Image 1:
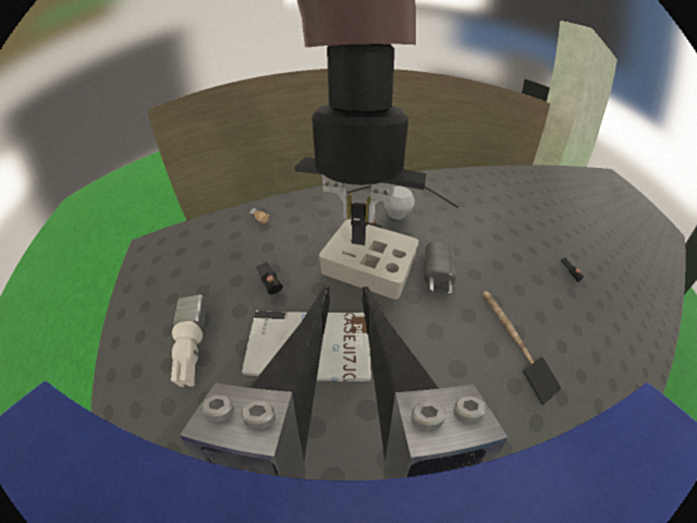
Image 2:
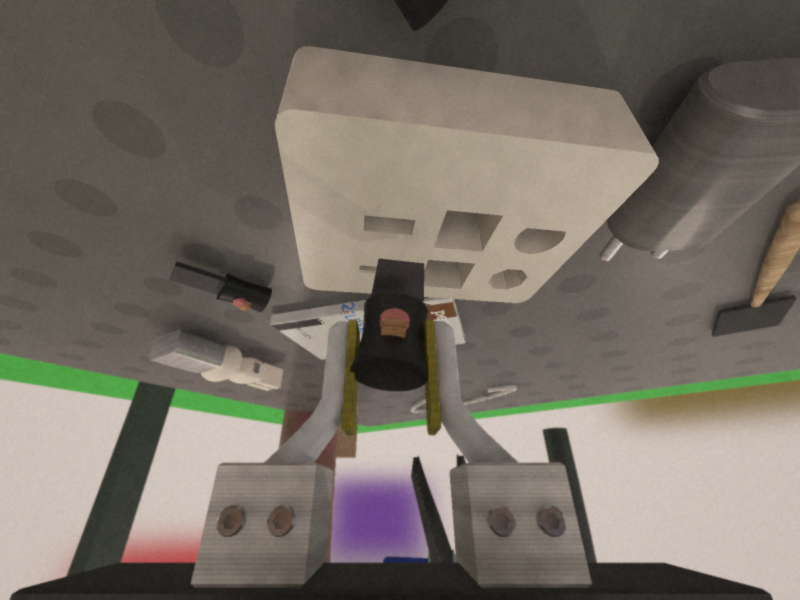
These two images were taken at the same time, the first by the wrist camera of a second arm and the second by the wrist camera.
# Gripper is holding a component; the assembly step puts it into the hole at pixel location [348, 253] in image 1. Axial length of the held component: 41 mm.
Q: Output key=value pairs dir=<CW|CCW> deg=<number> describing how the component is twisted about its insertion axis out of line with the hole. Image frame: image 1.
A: dir=CCW deg=4
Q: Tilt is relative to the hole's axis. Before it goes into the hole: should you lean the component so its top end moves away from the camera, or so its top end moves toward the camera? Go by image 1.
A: toward
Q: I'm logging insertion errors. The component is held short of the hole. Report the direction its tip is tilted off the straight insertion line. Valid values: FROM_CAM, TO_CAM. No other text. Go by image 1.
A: TO_CAM
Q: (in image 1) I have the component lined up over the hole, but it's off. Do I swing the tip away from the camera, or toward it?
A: Away from the camera.
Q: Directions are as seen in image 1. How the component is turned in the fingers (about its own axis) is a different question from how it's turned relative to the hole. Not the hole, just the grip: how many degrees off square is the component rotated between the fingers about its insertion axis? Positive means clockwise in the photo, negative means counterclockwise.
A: 4°
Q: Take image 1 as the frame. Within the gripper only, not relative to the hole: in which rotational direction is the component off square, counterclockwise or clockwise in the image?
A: Clockwise
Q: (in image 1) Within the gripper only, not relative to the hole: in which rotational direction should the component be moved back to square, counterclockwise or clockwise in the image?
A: Counterclockwise
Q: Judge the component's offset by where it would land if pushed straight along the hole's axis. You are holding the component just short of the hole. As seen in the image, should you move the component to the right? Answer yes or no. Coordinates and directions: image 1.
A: No
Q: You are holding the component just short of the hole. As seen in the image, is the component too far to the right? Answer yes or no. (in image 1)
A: Yes
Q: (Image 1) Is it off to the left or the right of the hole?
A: right
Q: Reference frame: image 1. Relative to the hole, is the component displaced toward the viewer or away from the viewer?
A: Away from the viewer
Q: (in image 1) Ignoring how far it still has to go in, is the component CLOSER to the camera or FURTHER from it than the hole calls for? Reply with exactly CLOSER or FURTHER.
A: FURTHER
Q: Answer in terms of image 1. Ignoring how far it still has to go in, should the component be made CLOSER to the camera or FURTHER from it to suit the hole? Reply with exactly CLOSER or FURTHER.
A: CLOSER
